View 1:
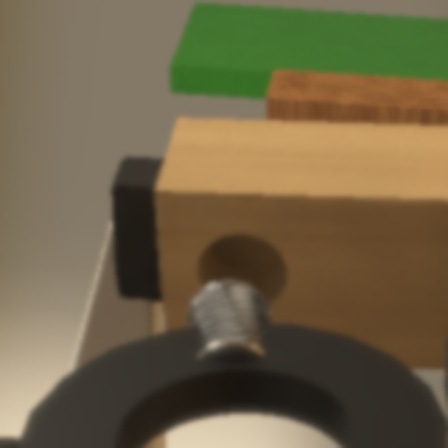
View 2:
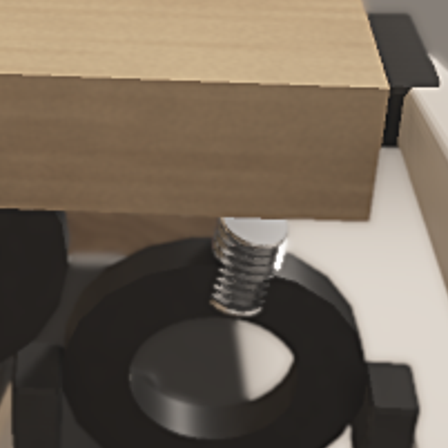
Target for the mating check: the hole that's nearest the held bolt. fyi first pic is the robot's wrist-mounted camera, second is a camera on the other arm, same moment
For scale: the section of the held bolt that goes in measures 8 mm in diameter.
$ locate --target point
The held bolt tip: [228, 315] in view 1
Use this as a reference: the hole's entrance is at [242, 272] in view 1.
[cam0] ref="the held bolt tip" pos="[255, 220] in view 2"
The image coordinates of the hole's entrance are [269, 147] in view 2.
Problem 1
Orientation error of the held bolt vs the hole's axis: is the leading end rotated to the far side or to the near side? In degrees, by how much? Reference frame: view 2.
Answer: Near side, 1 degree
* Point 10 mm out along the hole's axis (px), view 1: [230, 328]
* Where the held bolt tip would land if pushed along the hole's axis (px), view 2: [264, 128]
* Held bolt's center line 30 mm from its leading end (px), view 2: [198, 408]
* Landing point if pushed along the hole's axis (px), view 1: [243, 245]
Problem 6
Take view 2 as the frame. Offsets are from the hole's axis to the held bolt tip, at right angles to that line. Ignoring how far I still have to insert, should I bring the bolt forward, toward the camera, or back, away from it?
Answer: I should bring it forward.
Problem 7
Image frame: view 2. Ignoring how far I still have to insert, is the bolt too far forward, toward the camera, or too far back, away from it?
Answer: It's too far back.
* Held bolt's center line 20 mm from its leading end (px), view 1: [235, 442]
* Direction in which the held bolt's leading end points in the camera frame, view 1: [-0.12, -0.48, 0.87]
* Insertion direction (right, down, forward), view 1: [0.02, -0.51, 0.86]
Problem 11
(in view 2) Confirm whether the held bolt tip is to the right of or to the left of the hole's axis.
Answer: Left
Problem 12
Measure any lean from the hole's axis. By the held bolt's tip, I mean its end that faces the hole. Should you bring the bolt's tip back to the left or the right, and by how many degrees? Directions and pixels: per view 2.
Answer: The left, 9°
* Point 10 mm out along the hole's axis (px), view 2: [261, 222]
